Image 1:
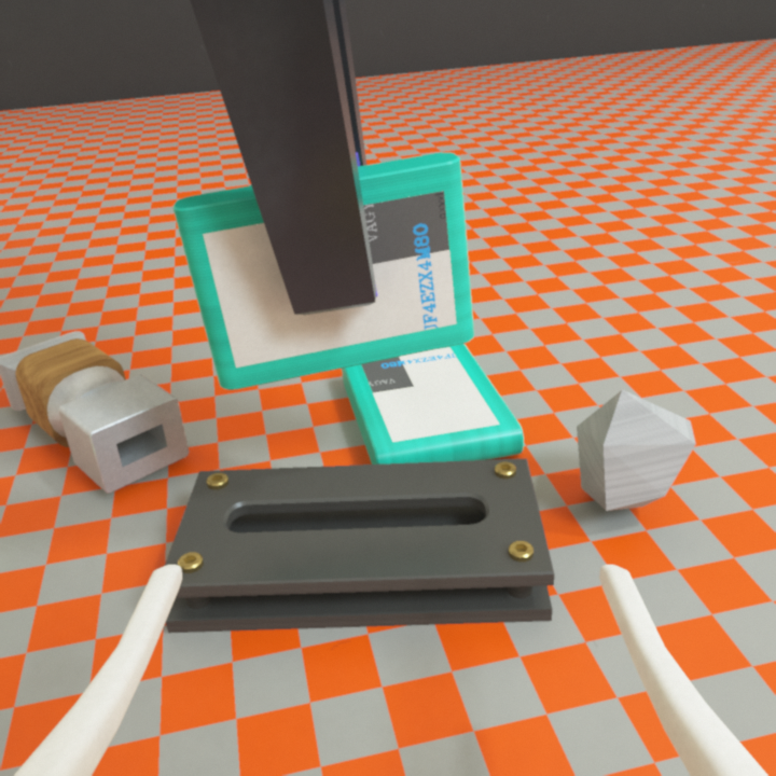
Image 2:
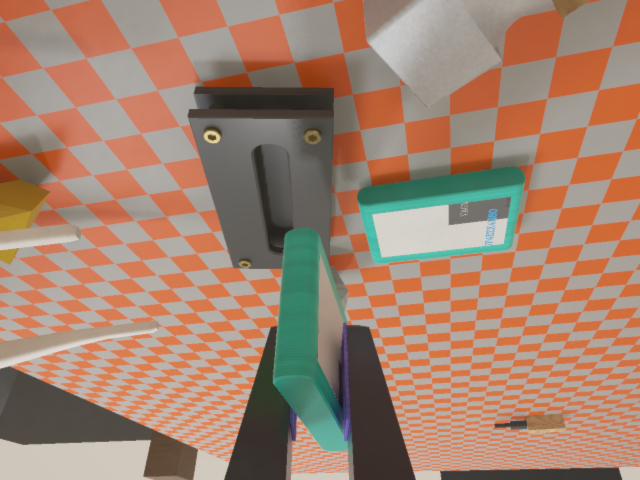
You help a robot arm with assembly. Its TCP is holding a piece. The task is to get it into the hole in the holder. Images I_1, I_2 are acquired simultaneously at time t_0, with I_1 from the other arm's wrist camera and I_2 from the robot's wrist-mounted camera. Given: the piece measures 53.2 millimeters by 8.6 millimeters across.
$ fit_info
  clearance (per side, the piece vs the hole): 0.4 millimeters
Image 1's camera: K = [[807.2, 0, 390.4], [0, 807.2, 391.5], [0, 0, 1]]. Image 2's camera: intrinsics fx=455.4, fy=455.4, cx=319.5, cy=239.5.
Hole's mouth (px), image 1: x=355, y=512
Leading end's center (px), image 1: x=348, y=358
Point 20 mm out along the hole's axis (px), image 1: x=347, y=431
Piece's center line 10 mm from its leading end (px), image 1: x=341, y=314
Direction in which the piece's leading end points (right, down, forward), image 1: [0.12, 0.86, 0.49]
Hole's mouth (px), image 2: x=276, y=208
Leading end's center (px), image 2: x=321, y=287
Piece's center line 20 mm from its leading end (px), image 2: x=320, y=352
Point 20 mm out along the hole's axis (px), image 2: x=272, y=261
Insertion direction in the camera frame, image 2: [0.01, -0.82, 0.57]
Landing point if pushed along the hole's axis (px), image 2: x=322, y=208
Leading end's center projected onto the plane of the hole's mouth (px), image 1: x=358, y=471
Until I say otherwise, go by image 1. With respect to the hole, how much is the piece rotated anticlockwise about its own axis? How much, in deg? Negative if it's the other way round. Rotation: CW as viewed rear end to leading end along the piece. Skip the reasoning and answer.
12
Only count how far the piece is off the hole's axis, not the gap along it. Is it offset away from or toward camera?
Away
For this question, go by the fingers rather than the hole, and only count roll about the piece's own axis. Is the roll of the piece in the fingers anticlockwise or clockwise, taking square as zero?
Anticlockwise
